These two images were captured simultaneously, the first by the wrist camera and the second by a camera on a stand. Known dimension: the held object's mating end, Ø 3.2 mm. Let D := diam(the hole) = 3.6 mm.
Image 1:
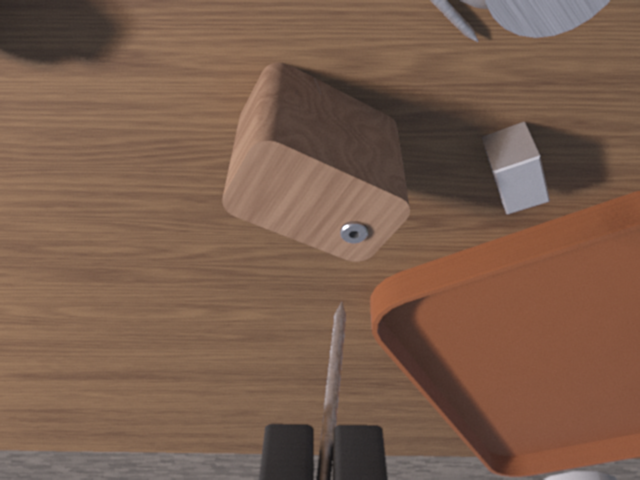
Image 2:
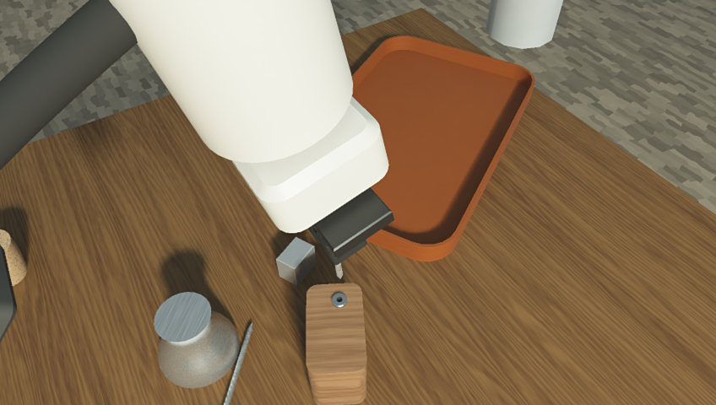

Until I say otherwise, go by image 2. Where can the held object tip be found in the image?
[340, 278]
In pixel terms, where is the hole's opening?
[339, 299]
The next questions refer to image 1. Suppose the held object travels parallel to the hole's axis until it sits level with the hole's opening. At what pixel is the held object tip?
[340, 232]
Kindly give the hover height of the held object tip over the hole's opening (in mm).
28.7
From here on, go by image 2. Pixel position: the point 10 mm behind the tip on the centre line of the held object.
[338, 270]
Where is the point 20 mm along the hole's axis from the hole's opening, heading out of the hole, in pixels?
[338, 280]
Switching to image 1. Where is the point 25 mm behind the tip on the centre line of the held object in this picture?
[334, 374]
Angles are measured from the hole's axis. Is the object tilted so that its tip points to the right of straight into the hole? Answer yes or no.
yes
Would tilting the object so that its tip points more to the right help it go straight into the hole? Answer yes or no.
no
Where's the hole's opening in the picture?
[354, 234]
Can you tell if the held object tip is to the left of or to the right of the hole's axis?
left
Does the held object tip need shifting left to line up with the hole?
no
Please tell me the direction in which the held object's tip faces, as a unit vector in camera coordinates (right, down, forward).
[0.11, -0.64, 0.76]
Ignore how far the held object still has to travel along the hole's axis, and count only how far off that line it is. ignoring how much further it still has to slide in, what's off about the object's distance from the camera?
it's too close
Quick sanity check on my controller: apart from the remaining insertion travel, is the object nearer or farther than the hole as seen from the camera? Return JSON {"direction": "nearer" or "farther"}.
{"direction": "nearer"}
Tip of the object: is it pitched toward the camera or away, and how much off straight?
Away, 6°
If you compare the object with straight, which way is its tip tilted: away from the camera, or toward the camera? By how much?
Away from the camera, 6 degrees
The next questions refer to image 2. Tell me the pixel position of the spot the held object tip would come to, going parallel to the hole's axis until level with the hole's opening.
[341, 306]
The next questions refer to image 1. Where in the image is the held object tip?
[341, 302]
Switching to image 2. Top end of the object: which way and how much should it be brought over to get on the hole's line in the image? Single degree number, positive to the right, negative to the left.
3°
